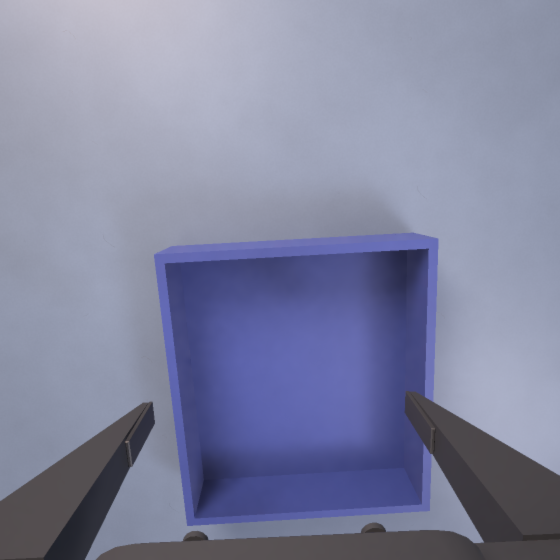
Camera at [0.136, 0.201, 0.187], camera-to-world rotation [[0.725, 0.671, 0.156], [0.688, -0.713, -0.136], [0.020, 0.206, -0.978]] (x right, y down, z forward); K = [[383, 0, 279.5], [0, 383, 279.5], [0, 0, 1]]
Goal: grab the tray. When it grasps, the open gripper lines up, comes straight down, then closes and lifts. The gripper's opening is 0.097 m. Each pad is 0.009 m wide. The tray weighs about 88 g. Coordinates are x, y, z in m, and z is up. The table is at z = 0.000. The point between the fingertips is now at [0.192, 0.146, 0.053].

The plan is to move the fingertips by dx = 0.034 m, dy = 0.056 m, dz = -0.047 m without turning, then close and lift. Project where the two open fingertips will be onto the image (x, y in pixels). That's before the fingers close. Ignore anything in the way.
[307, 328] and [500, 320]

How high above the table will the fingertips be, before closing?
0.006 m

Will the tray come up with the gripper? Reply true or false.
true

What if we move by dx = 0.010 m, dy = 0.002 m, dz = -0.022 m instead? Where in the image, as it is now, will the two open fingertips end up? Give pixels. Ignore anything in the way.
[190, 396] and [407, 387]

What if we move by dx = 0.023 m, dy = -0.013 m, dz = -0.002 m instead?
[179, 465] and [417, 454]
